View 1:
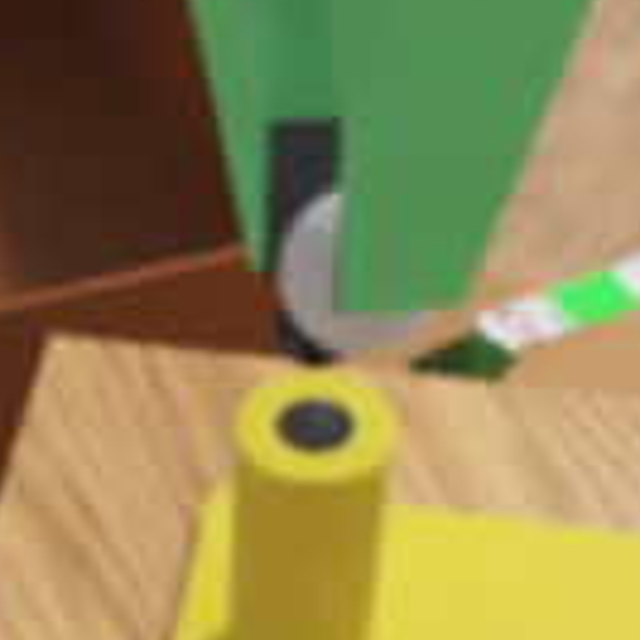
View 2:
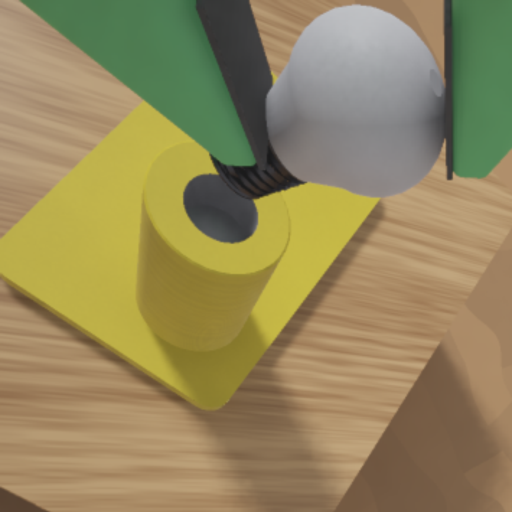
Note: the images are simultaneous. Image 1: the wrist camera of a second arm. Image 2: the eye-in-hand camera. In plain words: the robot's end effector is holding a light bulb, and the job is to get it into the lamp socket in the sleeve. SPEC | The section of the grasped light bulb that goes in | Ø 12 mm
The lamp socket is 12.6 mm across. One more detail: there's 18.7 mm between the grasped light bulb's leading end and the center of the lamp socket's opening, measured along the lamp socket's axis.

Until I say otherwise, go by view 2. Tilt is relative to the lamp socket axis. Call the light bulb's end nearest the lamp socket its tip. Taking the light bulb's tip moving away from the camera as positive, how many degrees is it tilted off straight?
-9°

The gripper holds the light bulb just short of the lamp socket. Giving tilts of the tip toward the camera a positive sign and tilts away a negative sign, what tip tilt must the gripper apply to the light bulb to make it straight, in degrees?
-9°

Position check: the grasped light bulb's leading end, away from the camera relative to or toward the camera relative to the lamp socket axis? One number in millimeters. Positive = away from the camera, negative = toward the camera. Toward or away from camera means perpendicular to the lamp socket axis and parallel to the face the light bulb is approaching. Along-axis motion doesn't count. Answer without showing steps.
-1.4

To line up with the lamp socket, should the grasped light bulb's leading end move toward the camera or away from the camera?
away

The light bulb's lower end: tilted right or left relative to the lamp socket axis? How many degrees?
left, 31 degrees
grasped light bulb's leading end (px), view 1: (312, 332)
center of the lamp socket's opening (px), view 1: (315, 425)
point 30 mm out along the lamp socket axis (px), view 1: (326, 269)
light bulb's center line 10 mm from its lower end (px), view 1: (331, 309)
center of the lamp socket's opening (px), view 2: (221, 208)
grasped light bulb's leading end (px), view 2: (236, 159)
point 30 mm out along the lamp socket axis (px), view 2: (253, 107)
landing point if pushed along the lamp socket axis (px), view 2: (219, 215)
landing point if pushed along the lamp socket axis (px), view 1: (306, 426)
